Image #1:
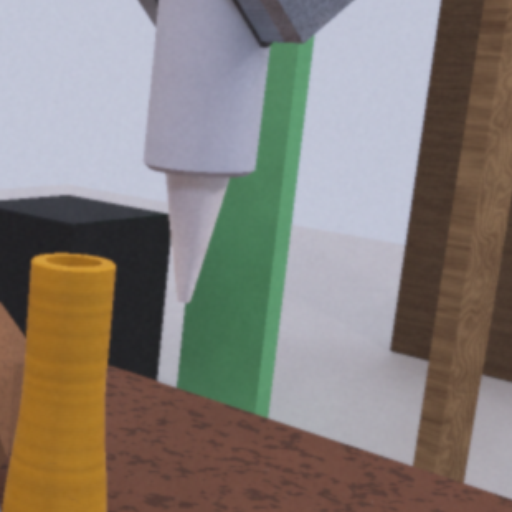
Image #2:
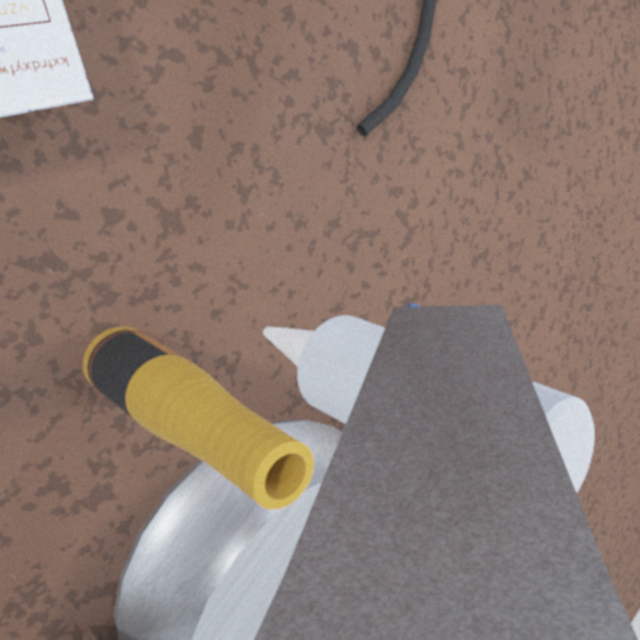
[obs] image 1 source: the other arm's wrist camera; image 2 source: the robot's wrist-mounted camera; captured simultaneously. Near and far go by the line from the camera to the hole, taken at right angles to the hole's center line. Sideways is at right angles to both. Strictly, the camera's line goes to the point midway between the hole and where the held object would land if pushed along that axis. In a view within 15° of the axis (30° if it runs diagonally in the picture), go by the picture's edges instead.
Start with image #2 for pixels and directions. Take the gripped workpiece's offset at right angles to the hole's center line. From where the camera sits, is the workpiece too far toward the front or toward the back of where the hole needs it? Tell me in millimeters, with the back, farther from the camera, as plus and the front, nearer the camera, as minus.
-28.1 mm

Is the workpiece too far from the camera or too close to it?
Too close to the camera, by 28.1 mm.

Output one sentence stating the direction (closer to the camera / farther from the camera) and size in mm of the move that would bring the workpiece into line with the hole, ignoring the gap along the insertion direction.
Move it 28.1 mm farther from the camera.

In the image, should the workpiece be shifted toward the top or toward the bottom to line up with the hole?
Toward the bottom

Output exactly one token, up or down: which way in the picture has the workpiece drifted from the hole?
up

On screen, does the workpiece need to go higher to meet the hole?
No
